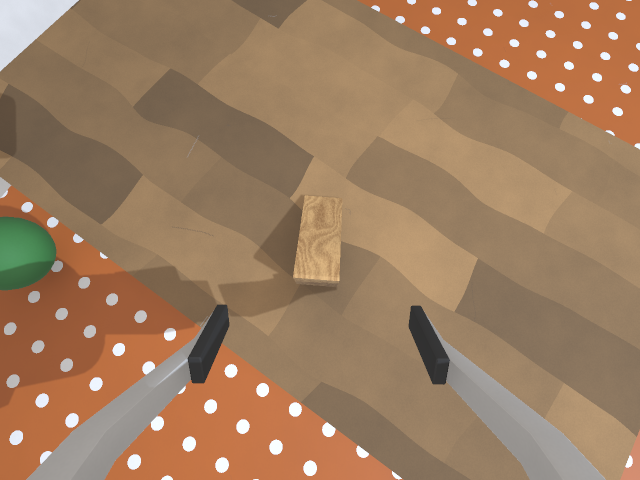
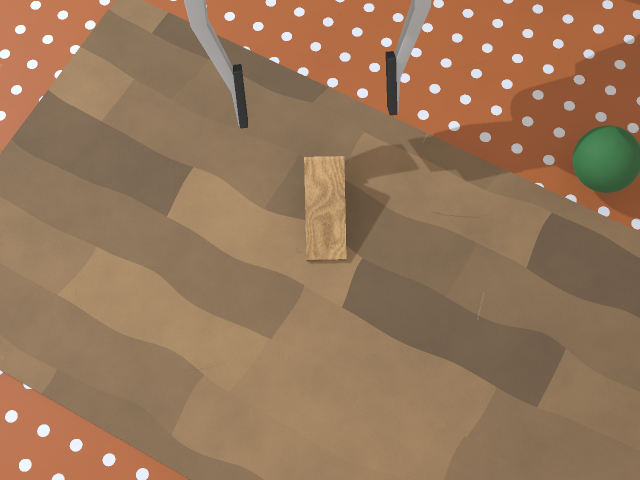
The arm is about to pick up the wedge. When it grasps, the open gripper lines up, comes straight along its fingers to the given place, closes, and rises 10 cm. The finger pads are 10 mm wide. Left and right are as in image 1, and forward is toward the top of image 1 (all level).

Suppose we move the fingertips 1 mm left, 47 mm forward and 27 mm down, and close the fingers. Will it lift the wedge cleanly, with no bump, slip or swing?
Yes.

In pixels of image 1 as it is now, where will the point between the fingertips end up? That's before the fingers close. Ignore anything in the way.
[317, 236]

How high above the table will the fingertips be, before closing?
18 mm
